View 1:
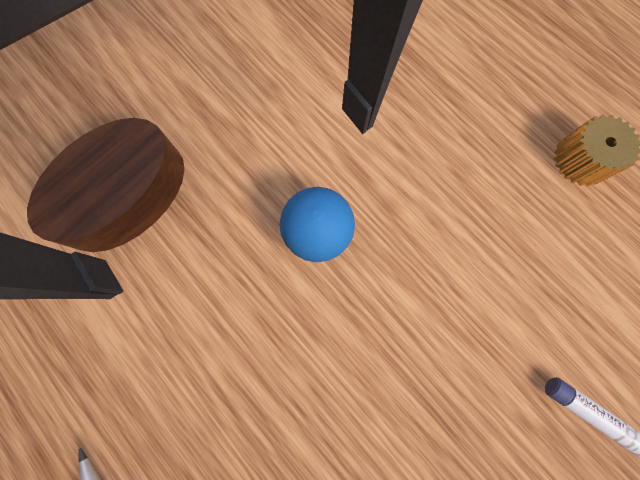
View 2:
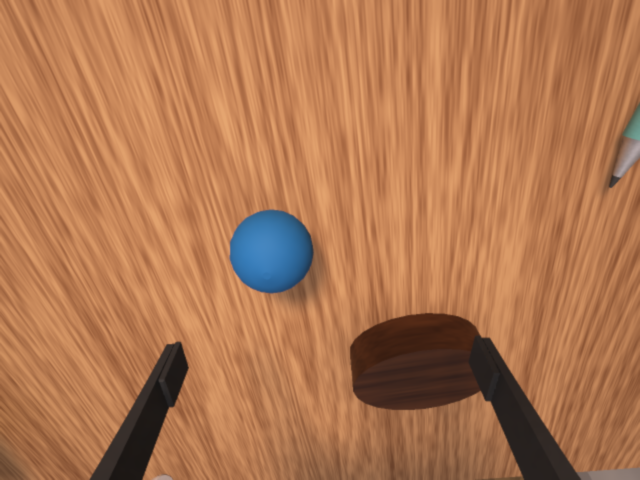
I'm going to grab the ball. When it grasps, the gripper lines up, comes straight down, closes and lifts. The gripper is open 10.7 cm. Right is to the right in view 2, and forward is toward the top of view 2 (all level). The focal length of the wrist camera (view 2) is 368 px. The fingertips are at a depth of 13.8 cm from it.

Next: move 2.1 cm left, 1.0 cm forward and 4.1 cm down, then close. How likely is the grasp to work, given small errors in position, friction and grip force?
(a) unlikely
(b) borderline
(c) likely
c
